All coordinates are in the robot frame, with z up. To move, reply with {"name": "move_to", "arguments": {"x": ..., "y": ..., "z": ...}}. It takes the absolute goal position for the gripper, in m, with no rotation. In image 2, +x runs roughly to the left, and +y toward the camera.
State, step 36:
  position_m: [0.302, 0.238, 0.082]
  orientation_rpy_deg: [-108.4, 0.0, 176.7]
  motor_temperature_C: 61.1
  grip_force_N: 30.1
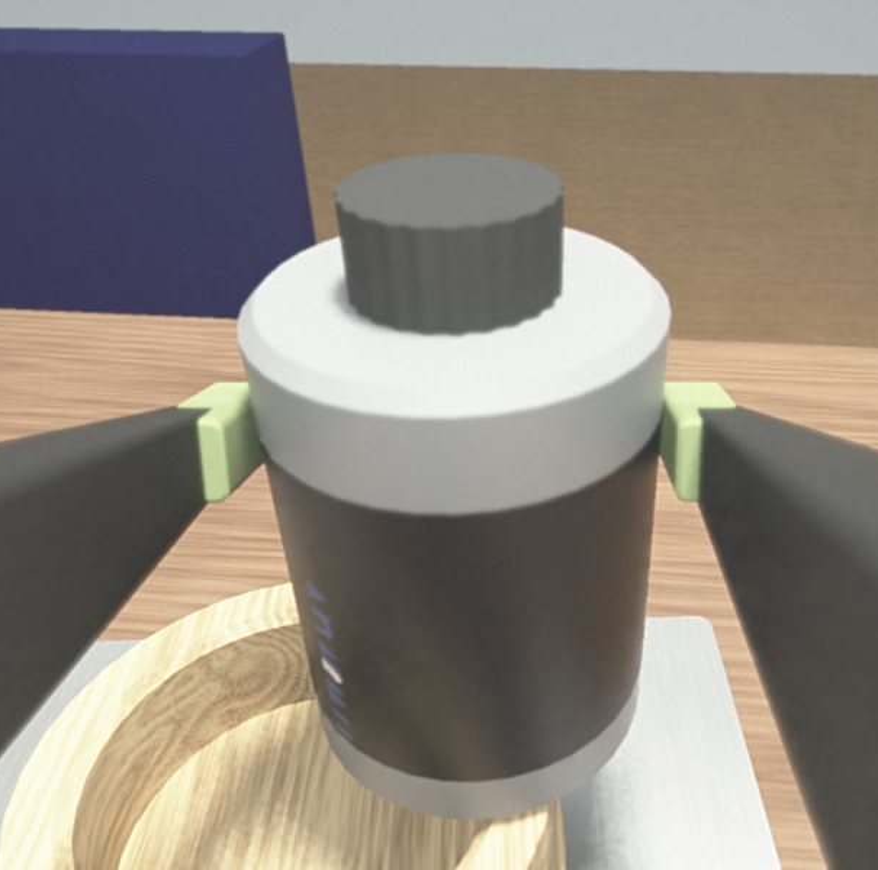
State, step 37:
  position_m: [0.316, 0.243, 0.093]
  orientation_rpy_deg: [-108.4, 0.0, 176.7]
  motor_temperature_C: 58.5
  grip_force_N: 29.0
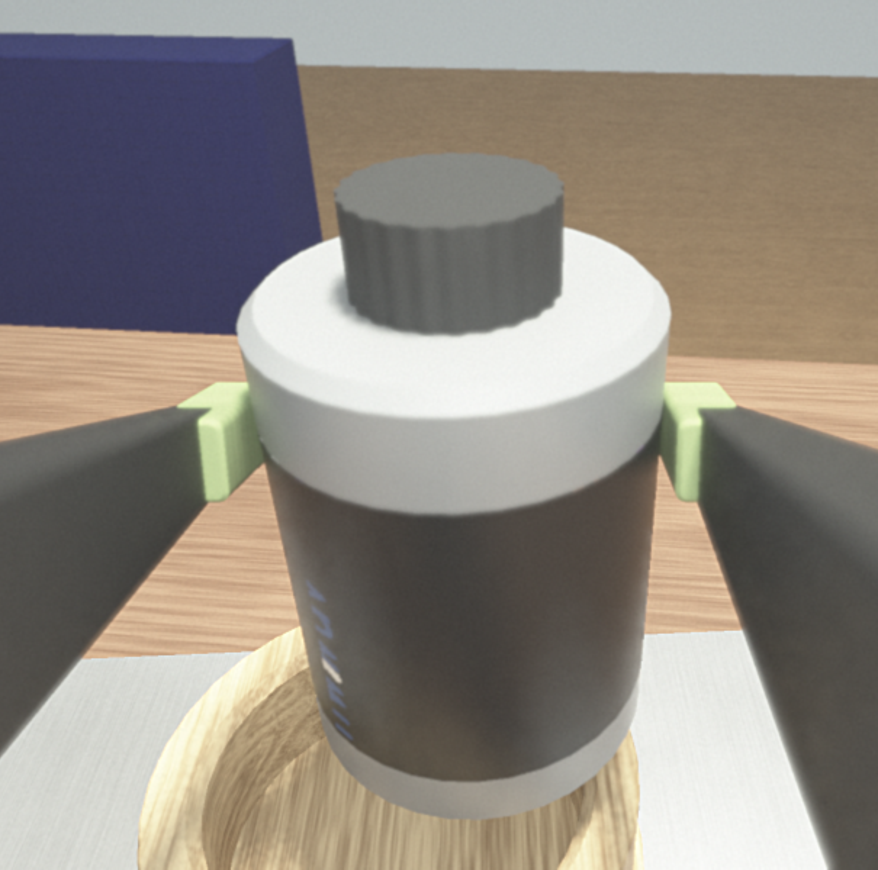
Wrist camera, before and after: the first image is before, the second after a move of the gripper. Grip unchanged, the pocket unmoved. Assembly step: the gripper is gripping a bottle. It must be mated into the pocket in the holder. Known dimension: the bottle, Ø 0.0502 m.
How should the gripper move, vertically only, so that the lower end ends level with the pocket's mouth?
{"name": "move_to", "arguments": {"x": 0.316, "y": 0.243, "z": 0.082}}
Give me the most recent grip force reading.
29.0 N
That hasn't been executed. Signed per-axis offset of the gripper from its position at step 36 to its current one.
[0.014, 0.005, 0.011]
